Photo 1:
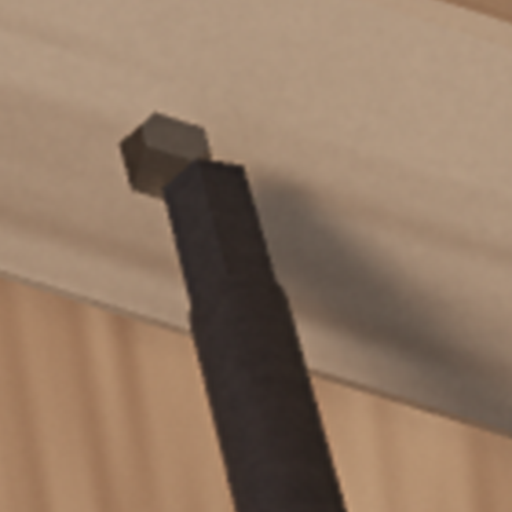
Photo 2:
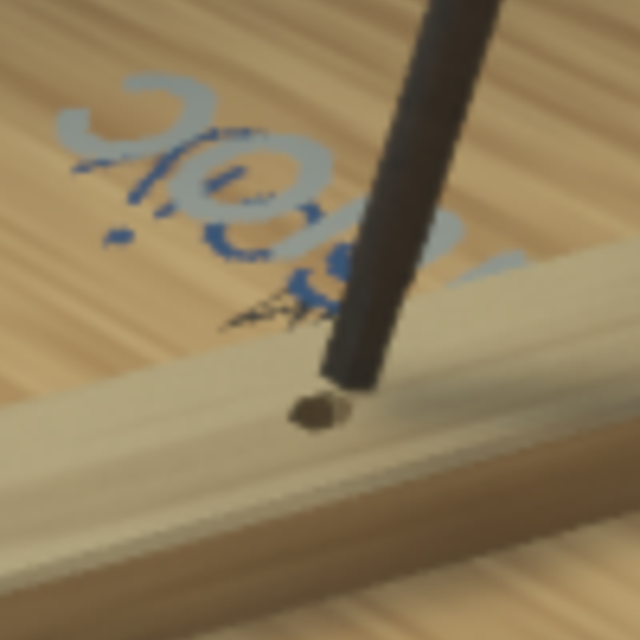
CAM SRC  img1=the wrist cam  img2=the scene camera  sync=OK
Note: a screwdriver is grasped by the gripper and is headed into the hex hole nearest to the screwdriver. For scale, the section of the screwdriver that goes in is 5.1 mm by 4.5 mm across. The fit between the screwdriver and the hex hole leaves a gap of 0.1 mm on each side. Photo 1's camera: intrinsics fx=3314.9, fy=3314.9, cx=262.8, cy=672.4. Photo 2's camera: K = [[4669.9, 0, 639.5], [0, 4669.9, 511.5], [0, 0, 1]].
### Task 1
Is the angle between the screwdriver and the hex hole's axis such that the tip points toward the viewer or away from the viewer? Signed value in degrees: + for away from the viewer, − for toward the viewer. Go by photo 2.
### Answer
5
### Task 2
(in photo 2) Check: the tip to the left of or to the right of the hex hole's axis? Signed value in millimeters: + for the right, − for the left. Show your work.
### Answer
Tip at [348, 376], hex hole at [321, 411]
Gap along the axis ≈ 2.5 mm
Pushed straight in, it lands at [352, 402]
Its miss has a component of 32.2 px to the right
Scale that way ≈ 13.3 px/mm
Offset = 32.2 / 13.3 = 2.4 mm
Final answer: 2.4
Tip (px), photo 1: [207, 192]
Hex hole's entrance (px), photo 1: [167, 159]
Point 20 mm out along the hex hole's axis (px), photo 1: [115, 324]
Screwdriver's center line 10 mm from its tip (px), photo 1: [238, 312]
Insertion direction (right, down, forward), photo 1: [0.10, -0.52, 0.85]
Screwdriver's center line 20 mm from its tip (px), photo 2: [415, 163]
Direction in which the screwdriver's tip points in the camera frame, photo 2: [-0.28, 0.75, 0.59]
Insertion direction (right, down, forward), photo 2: [0.08, 0.80, 0.59]
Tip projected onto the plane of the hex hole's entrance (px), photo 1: [212, 173]
